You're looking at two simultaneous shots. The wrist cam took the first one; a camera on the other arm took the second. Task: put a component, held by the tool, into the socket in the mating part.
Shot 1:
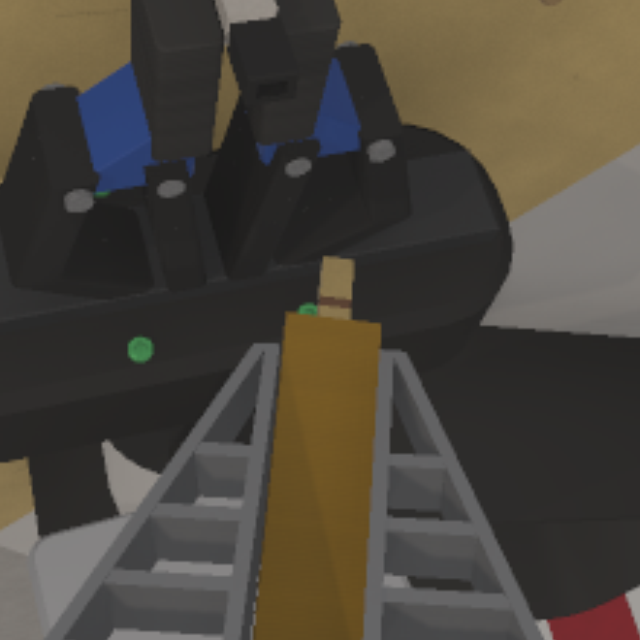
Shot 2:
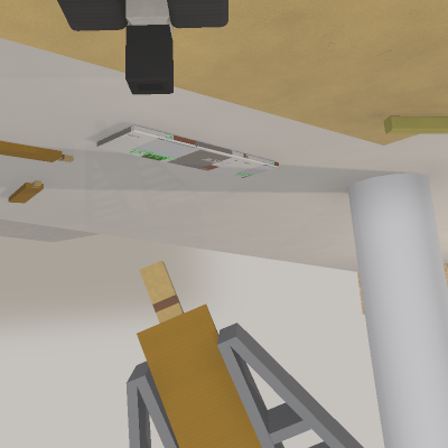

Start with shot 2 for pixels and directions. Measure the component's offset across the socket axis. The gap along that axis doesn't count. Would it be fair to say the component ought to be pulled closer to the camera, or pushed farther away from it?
pulled
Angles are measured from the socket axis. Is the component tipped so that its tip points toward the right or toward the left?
Its tip points toward the left.
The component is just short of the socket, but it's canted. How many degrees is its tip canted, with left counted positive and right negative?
+20.8°
